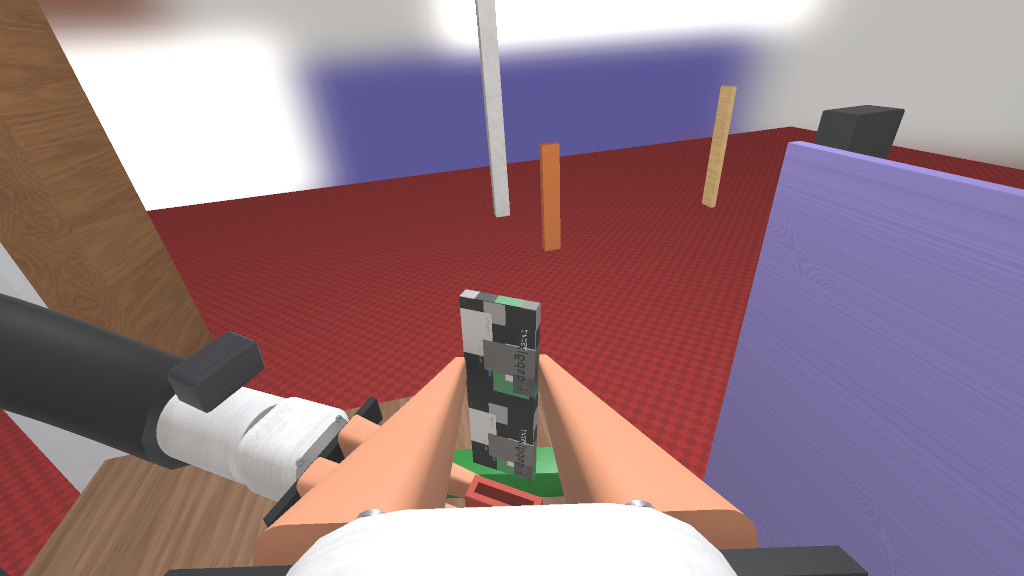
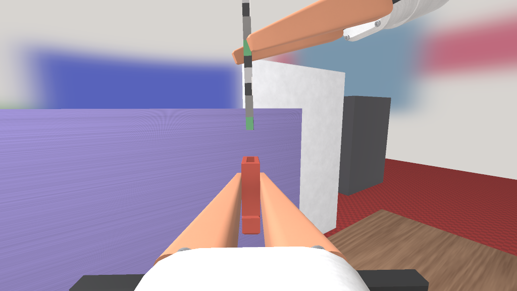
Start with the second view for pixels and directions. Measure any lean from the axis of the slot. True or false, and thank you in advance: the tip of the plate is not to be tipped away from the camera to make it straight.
True
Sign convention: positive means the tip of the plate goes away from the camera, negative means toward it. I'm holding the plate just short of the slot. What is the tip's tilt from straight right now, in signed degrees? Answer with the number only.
2
